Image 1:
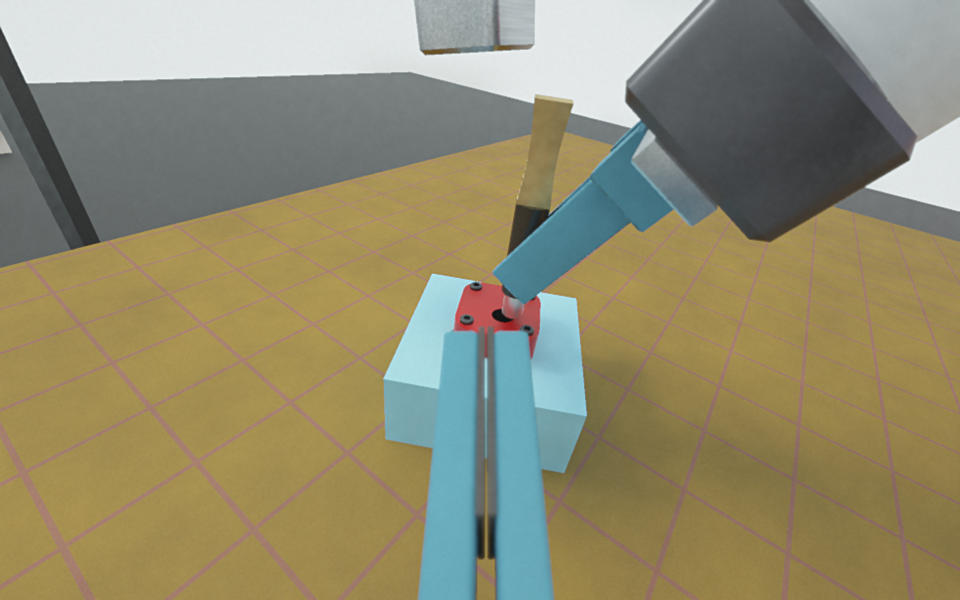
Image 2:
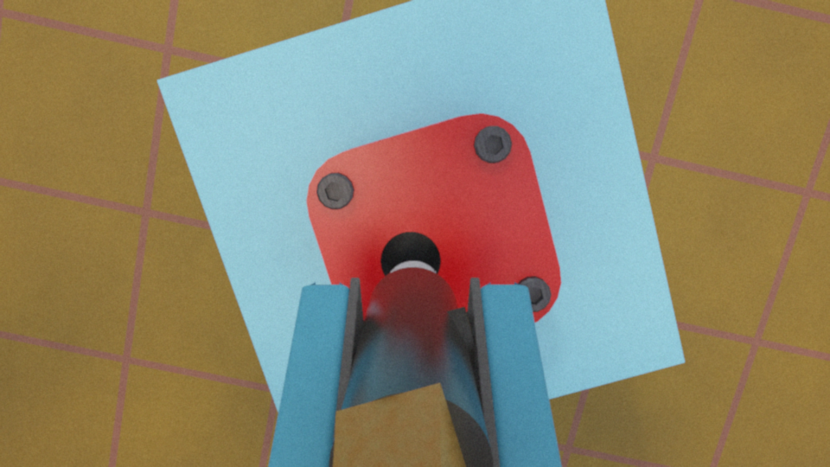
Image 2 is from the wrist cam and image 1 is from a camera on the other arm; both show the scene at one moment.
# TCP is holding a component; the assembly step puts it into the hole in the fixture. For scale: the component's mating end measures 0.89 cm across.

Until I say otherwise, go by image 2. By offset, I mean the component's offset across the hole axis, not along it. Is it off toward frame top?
No

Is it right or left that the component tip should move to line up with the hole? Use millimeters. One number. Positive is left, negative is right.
0.4
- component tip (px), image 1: (512,312)
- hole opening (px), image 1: (502,315)
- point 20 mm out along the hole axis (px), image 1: (509,276)
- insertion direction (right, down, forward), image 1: [-0.12, 0.82, 0.57]
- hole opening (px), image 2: (410,261)
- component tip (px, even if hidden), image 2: (413,287)
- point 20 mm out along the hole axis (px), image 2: (409,297)
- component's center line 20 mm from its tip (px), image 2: (412,332)
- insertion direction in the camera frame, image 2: [0.00, -0.19, 0.98]
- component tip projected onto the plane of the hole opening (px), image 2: (413,282)
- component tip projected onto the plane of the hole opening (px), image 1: (510,317)

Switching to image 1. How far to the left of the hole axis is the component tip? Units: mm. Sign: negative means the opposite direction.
-3.6
